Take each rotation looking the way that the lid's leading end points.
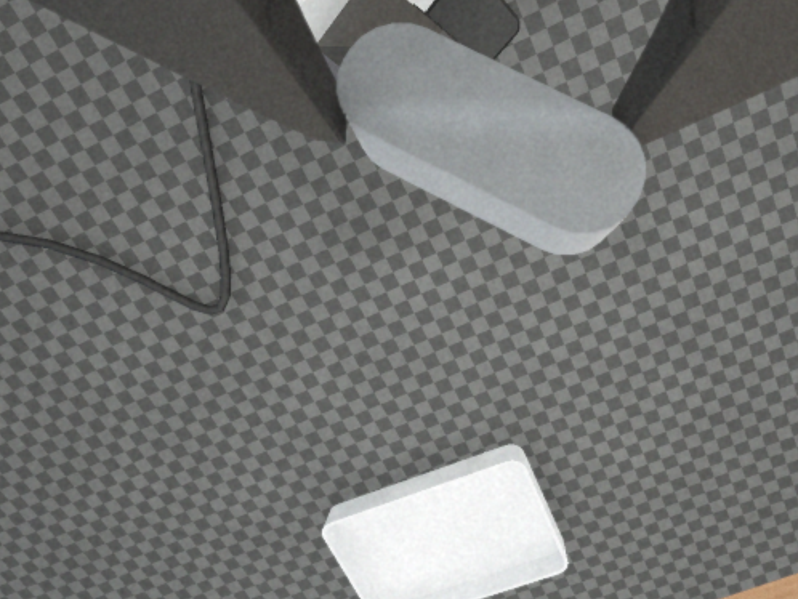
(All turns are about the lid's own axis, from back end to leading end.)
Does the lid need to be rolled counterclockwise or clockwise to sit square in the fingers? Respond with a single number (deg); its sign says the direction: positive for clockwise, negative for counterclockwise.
-27
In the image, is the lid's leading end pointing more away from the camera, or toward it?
away
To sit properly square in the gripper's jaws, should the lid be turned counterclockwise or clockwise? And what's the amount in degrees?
counterclockwise, 27 degrees
